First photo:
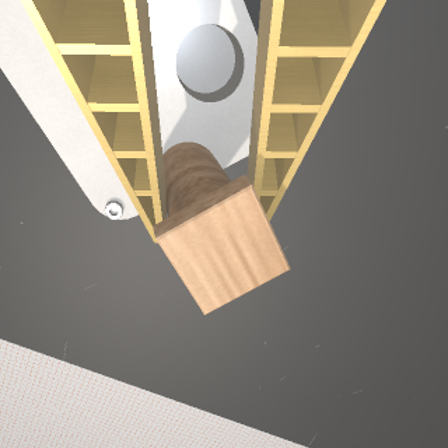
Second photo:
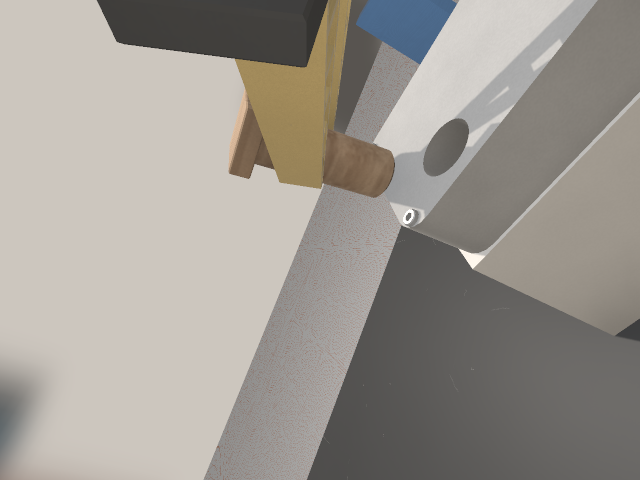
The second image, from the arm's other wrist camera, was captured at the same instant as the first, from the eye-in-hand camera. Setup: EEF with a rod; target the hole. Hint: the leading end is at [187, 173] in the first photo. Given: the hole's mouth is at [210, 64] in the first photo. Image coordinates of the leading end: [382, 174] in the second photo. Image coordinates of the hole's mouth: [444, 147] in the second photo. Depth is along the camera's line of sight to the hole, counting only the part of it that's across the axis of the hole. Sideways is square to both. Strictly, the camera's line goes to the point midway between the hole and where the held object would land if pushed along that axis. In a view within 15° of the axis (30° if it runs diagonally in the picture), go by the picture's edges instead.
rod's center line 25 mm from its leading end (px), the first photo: [200, 199]
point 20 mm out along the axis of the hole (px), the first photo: [216, 70]
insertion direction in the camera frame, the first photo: [-0.11, -0.54, 0.83]
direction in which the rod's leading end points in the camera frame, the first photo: [-0.21, -0.57, 0.79]
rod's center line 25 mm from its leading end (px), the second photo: [329, 157]
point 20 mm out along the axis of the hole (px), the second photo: [397, 122]
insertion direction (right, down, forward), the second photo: [0.88, 0.31, 0.36]
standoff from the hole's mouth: 3 mm
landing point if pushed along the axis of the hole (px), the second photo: [388, 177]
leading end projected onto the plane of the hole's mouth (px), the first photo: [186, 170]
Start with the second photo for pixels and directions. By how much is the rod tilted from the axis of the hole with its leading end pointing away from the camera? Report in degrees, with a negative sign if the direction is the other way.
2.9
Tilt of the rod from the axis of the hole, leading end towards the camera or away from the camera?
away
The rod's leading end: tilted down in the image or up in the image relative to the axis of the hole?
up
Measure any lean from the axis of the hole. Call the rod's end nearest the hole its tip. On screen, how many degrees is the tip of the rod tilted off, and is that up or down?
5.8°, up
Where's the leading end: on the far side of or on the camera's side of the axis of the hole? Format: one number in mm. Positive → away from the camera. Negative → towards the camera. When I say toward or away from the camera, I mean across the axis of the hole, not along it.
27
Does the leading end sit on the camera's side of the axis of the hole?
no
